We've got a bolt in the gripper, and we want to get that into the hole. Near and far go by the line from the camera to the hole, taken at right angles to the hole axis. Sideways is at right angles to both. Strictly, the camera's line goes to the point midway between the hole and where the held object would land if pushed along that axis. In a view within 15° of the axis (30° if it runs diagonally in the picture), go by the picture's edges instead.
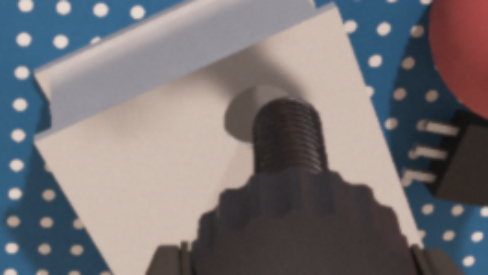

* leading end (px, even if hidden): (287, 126)
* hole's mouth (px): (260, 118)
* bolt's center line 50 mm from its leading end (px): (297, 260)
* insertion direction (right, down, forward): [-0.10, -0.48, 0.87]
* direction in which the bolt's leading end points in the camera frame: [0.11, -0.46, 0.88]
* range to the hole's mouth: 20.5 cm
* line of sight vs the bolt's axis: 28.6°
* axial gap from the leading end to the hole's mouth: 3 mm
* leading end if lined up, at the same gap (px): (263, 124)
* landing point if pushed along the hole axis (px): (283, 119)

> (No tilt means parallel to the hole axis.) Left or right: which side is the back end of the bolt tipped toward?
Left

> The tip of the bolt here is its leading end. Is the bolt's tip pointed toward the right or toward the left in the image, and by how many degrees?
Toward the right, 10.5°

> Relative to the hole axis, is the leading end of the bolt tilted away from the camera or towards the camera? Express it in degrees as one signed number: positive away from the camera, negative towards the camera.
+6.3

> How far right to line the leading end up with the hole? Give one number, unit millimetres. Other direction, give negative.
-5

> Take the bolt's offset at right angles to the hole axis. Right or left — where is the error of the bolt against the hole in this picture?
Right

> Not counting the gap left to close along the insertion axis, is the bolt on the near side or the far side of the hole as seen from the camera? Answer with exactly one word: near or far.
far

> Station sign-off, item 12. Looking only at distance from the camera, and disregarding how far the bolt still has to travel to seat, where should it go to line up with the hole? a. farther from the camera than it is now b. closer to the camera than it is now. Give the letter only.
b
